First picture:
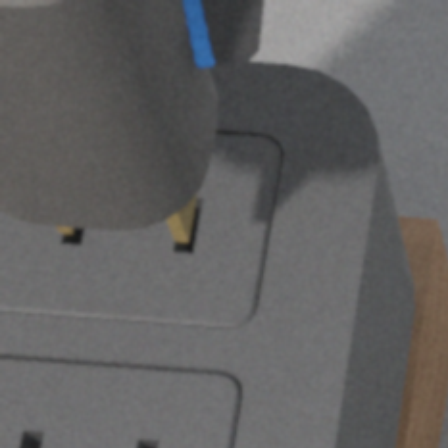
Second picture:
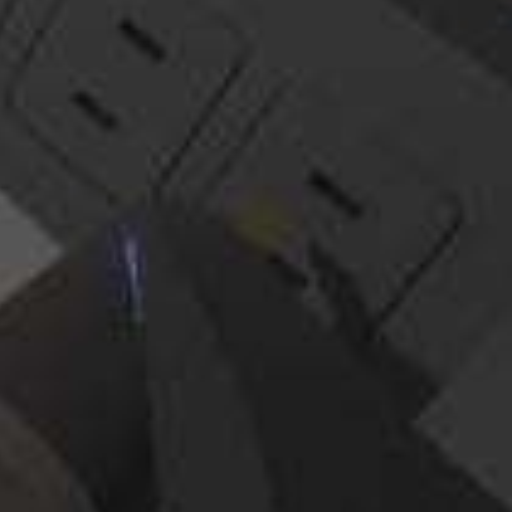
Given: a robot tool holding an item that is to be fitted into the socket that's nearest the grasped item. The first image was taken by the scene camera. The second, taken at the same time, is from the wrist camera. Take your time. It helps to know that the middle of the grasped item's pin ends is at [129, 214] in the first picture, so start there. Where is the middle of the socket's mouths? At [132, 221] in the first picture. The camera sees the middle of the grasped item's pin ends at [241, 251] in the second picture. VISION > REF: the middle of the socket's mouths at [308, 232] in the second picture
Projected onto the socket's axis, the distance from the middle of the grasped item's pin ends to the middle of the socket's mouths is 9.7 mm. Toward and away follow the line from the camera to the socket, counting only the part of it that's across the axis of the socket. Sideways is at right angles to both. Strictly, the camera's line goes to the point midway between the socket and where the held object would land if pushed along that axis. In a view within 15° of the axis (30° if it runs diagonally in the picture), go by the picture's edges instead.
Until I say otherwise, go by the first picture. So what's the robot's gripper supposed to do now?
Shift the item 4.9 mm to the far side. Then guide it straight in.
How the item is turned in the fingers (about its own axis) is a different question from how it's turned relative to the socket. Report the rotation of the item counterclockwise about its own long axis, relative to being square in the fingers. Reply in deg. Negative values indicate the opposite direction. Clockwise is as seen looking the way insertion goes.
-14
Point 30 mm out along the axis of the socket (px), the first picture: [74, 81]
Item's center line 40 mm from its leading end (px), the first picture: [47, 14]
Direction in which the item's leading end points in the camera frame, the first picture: [-0.03, 0.40, 0.92]
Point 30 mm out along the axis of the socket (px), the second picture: [213, 337]
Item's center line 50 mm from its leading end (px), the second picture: [23, 471]
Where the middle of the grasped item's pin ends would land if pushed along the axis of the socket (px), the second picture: [269, 222]
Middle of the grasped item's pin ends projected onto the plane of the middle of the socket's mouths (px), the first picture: [146, 255]
